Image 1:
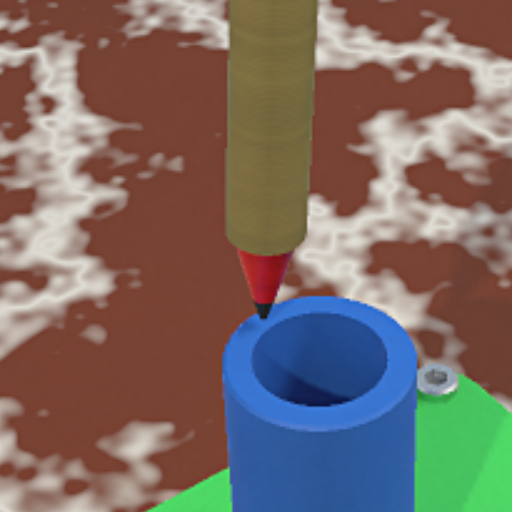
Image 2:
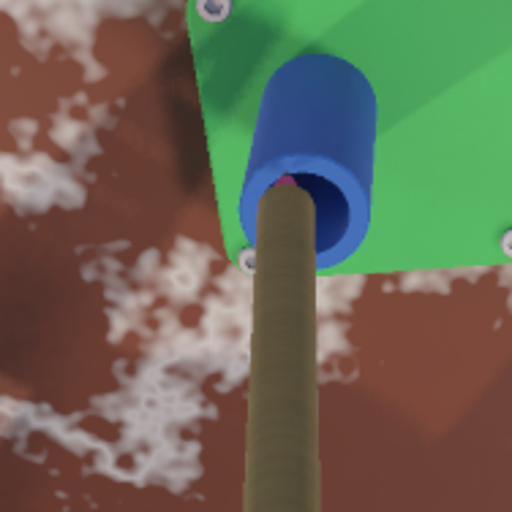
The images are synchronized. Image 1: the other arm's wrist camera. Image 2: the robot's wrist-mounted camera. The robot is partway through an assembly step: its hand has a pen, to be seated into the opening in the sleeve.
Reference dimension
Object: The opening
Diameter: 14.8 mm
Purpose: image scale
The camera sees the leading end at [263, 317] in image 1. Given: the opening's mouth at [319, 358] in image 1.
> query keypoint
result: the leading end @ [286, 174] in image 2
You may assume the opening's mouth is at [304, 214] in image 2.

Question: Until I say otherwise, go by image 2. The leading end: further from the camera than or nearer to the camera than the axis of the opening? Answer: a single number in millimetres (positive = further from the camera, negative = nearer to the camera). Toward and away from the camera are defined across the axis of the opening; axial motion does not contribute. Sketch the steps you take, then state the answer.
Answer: Image 2: leading end at [286, 174], opening at [304, 214]
Image 1: leading end at [263, 317], opening at [319, 358]
Let g be the gap along the axis, d the offset away from image 2's camera, and s the offset to the right in image 2
s ≈ -3.8 mm
In image 2 it looks -5.8 mm out along the axis: 0.46 g + 0.89 d + 0.01 s = -5.8
In image 1 it looks 4.6 mm out along the axis: 0.73 g - 0.64 d + 0.24 s = 4.6
Solving: g = 1.3 mm, d = -7.1 mm
So: -7.1
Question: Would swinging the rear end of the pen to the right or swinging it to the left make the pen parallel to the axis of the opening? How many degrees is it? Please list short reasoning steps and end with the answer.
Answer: Leading end at [286, 174]
50 mm back along its center line: [283, 347]
If it were straight, that would be at [257, 345]
The difference has a component of 26.6 px to the right
At about 7.73 px/mm, that's 26.6 / 7.73 = 3.4 mm
Its rear end leans asin(3.4 / 50) = 4° that way, so its leading end points to the left
So: 4° left
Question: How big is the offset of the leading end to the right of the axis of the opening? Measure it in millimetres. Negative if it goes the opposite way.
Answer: -3.8
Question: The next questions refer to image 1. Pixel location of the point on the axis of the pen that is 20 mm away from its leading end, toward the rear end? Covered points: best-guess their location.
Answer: [268, 168]
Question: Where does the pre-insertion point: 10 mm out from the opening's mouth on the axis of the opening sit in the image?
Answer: [317, 287]
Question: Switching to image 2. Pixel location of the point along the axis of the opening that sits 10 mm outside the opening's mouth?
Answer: [299, 244]
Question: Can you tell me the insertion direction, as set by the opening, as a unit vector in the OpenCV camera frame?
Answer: [0.06, -0.61, 0.79]
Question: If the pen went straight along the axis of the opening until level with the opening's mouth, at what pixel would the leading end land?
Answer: [286, 170]
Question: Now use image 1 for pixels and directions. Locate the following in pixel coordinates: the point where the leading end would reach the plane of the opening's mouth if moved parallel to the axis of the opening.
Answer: [263, 326]
